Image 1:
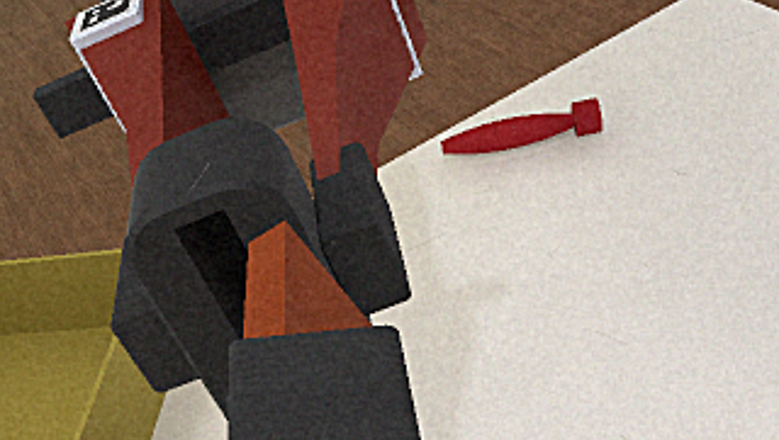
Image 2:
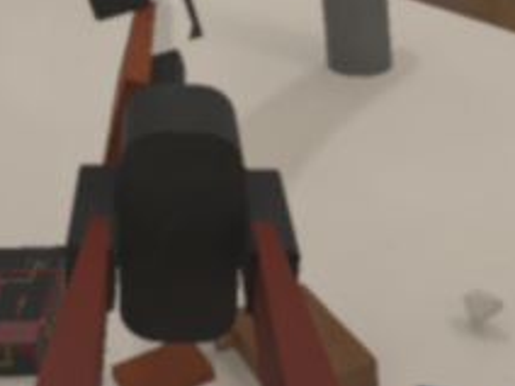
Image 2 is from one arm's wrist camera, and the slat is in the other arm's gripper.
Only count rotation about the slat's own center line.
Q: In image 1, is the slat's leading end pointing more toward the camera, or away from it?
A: away

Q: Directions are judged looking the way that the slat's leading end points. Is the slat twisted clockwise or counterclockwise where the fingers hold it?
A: counterclockwise

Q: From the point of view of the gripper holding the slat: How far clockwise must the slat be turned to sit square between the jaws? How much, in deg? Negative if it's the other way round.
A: +31

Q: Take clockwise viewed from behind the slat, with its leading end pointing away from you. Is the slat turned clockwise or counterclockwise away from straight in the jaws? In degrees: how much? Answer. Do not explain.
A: 31° counterclockwise
